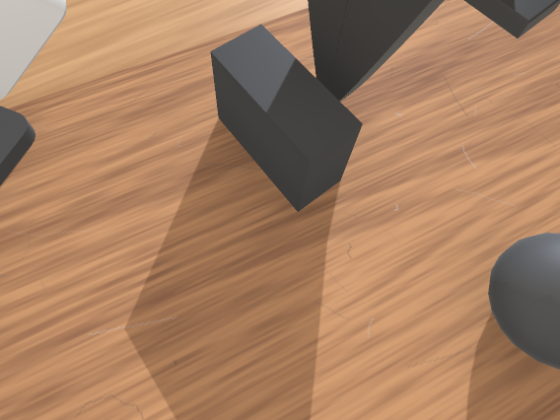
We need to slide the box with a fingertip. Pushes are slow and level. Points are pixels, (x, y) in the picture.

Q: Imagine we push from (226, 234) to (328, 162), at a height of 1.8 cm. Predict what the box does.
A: It slides, and turns counterclockwise by about 35° (seen from above).
